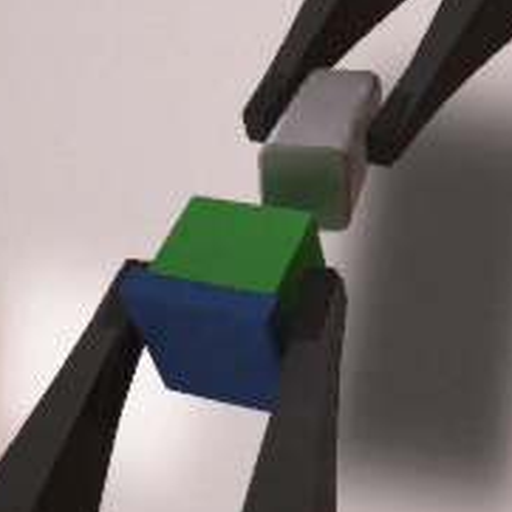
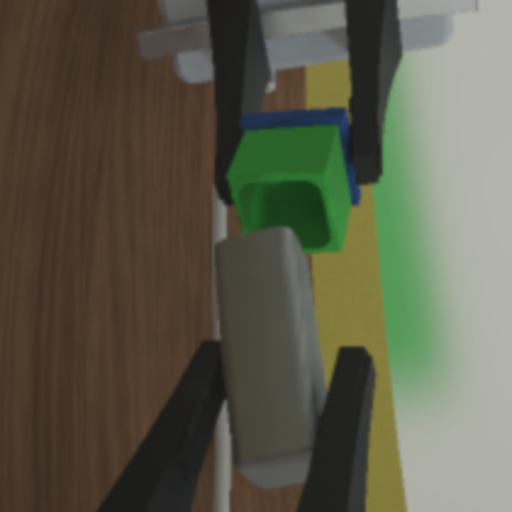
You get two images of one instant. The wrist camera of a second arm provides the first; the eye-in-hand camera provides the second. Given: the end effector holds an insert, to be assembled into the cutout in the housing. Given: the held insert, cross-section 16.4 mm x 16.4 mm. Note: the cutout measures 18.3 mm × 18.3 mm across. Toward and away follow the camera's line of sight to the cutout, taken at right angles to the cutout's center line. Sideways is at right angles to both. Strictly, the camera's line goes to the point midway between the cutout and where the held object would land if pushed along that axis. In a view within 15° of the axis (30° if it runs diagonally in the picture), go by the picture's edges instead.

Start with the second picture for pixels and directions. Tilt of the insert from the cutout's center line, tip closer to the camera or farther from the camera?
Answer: closer
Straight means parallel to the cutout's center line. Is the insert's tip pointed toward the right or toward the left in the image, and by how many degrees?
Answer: Toward the left, 18°
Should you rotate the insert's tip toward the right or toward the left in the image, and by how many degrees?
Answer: Toward the right, 18°
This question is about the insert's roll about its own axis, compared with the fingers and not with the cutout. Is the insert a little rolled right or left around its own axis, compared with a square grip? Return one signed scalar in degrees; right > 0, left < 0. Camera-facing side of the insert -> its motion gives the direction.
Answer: +1
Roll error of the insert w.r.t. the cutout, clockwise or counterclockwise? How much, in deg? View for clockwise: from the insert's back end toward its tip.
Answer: 3° counterclockwise
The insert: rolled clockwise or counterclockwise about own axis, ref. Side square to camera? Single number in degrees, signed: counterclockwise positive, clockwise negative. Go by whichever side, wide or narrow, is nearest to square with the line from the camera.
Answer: +14
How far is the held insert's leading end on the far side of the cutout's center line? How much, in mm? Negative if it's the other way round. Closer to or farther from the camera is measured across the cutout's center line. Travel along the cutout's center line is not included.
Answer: -1
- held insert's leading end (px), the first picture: (303, 190)
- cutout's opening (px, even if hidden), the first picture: (265, 249)
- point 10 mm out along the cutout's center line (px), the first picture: (287, 208)
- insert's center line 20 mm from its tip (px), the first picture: (323, 147)
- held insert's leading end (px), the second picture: (261, 252)
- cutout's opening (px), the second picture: (285, 216)
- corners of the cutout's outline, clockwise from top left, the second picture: (234, 183), (319, 178), (333, 247), (254, 251)
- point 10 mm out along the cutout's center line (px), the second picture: (276, 247)
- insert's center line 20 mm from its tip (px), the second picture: (271, 341)
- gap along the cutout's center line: 13 mm
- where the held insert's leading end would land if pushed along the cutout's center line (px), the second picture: (273, 211)
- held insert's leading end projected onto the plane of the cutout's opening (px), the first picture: (275, 244)
